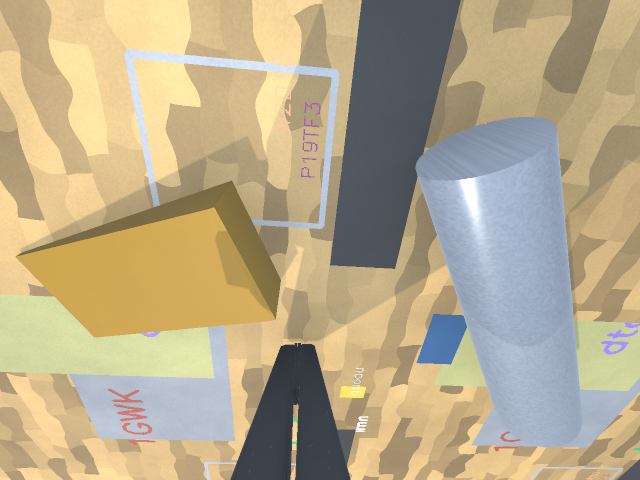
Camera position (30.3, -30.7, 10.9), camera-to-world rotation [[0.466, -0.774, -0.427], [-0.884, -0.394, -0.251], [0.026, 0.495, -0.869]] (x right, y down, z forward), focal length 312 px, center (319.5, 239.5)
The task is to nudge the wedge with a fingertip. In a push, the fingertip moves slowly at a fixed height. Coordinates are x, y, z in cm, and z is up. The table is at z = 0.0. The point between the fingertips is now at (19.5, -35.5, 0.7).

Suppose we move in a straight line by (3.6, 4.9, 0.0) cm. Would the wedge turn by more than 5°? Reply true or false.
true

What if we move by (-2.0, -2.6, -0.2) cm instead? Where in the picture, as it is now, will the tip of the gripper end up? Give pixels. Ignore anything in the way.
(326, 386)

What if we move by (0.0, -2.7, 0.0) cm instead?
(346, 367)
